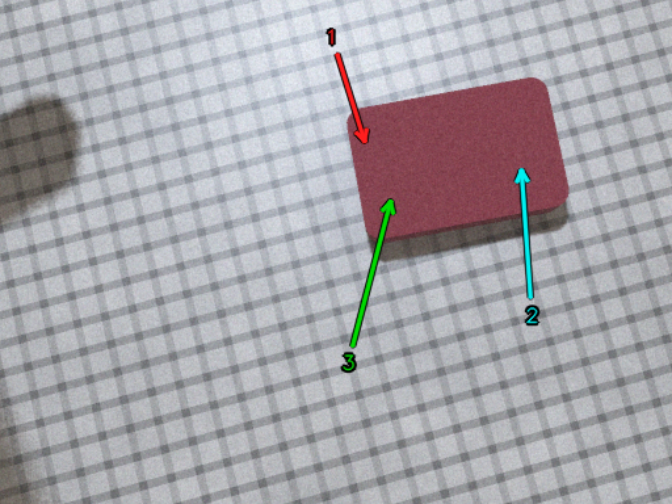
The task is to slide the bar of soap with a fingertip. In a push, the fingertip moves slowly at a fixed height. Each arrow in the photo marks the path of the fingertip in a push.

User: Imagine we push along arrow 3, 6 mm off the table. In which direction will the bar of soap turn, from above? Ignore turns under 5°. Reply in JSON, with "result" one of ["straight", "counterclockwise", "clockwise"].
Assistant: {"result": "clockwise"}
